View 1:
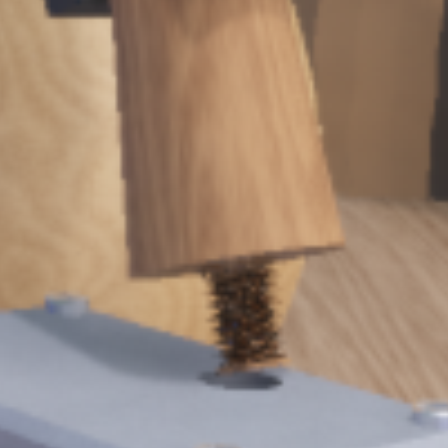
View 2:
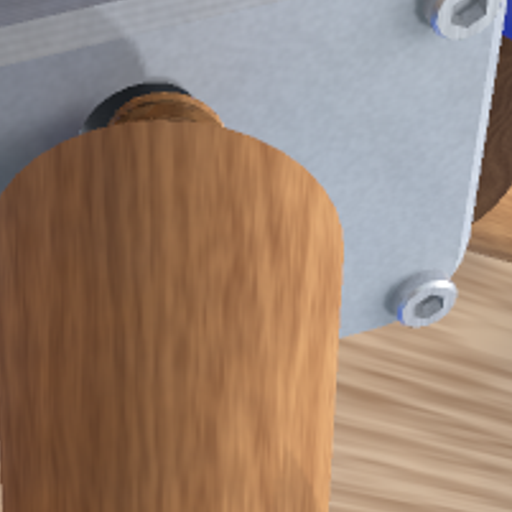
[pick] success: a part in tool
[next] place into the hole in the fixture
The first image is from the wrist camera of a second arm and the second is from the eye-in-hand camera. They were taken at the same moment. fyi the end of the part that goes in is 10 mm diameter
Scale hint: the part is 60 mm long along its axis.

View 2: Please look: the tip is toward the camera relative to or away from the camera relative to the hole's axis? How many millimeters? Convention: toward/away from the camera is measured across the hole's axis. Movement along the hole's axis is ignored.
0 mm

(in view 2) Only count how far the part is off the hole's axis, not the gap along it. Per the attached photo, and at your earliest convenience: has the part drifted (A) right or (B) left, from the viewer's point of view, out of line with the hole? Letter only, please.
A

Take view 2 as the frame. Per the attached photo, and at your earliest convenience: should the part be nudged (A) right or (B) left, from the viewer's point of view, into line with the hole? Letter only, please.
B

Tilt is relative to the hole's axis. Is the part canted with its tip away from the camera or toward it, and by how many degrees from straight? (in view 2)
Tip away from the camera, 6°

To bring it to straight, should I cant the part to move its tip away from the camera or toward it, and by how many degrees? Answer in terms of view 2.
Tip toward the camera, 6°

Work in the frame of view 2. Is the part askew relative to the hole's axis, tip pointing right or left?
Right

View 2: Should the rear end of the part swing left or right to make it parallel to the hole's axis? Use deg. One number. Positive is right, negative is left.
17
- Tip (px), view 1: (253, 369)
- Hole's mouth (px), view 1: (239, 379)
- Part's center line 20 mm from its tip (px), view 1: (228, 204)
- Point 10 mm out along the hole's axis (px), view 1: (244, 299)
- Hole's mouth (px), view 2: (140, 134)
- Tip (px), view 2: (165, 136)
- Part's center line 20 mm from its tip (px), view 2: (165, 326)
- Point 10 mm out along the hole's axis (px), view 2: (179, 220)
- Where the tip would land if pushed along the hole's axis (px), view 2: (159, 123)
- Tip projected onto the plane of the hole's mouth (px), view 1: (252, 382)

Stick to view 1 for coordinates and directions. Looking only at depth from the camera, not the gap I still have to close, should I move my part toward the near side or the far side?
Toward the far side.

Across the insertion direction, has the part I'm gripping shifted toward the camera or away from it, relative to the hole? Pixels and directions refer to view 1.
It has shifted toward the camera.
